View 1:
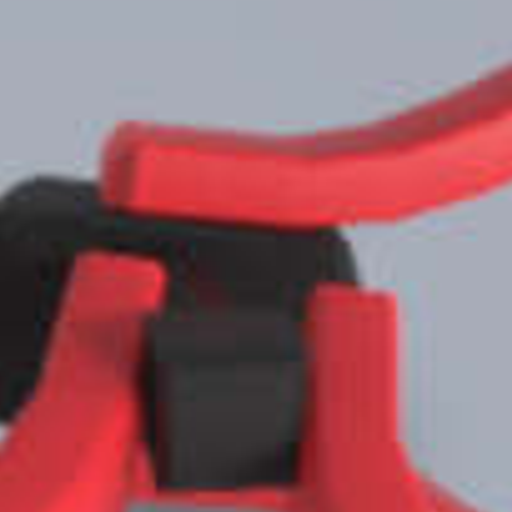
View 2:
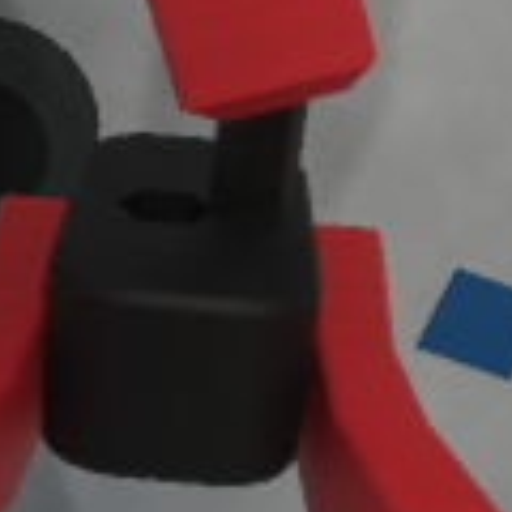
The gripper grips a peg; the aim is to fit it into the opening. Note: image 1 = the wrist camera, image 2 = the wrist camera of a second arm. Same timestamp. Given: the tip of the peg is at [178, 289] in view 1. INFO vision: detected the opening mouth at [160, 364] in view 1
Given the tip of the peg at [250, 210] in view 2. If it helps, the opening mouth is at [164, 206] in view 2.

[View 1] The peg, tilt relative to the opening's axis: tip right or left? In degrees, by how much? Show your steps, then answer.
Tip at [178, 289]
30 mm back along its center line: [222, 400]
If it were straight, that would be at [148, 392]
The difference has a component of 73.7 px right
At about 14.38 px/mm, that's 73.7 / 14.38 = 5.1 mm
Its tail end leans asin(5.1 / 30) = 10° that way, so its tip points left
So: 10° left

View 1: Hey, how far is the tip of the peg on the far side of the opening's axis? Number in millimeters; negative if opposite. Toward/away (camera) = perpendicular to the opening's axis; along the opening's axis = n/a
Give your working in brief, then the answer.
View 1: tip at [178, 289], opening at [160, 364]
View 2: tip at [250, 210], opening at [164, 206]
Let g be the gap along the axis, d the offset away from view 1's camera, and s the offset to the right in view 1
s ≈ -0.3 mm
In view 1 it looks -6.8 mm out along the axis: 0.3 g + 0.96 d = -6.8
In view 2 it looks 0.3 mm out along the axis: 0.93 g + 0.06 d - 0.37 s = 0.3
Solving: g = 0.7 mm, d = -7.3 mm
So: -7.3

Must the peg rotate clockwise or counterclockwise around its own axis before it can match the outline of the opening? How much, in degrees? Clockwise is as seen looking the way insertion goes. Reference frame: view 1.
7° clockwise
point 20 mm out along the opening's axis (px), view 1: [139, 437]
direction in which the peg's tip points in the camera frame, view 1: [-0.06, -0.28, 0.96]
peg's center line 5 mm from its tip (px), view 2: [257, 158]
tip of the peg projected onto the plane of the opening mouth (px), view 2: [249, 218]
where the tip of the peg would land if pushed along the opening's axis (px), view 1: [178, 288]
